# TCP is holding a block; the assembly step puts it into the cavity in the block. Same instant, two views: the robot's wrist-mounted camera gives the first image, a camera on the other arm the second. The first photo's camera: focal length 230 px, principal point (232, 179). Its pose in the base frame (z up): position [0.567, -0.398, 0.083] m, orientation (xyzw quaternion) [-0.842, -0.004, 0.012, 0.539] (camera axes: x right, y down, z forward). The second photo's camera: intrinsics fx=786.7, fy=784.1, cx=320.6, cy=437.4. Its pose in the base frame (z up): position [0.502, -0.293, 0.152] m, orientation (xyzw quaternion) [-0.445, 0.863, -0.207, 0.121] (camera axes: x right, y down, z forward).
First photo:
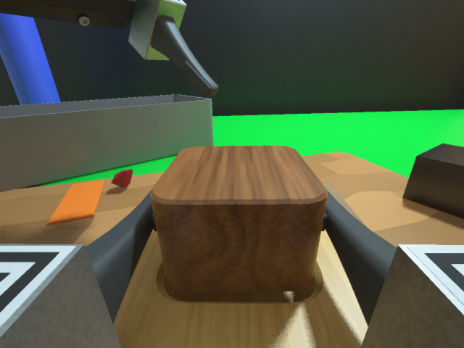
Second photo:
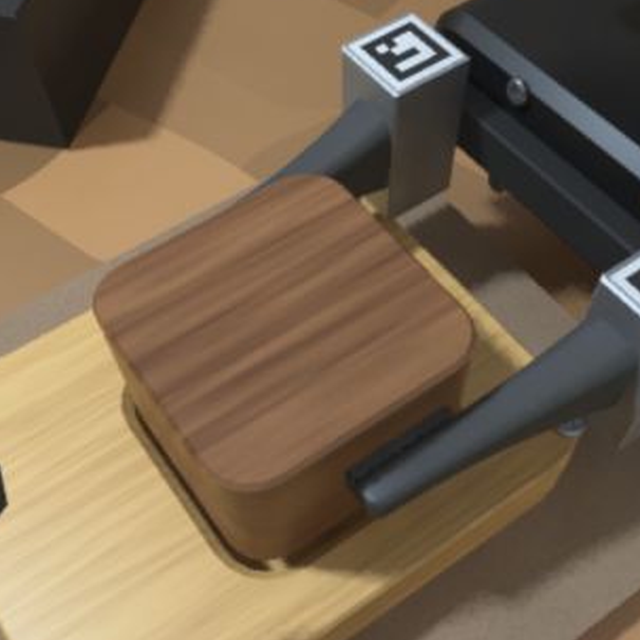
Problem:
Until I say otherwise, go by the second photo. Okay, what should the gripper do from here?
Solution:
It's lined up and straight, so guide it straight in.
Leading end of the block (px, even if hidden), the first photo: (238, 240)
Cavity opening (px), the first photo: (238, 240)
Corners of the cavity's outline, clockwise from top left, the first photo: (187, 207), (289, 207), (325, 298), (154, 296)
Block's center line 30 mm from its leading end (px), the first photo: (237, 167)
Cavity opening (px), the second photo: (292, 411)
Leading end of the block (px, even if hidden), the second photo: (291, 411)
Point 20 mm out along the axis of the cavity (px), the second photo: (285, 351)
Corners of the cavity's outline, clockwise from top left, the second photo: (114, 386), (323, 267), (478, 437), (252, 589)
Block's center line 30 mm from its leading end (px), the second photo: (280, 315)
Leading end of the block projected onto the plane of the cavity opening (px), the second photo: (292, 411)
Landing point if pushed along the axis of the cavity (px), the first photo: (238, 240)
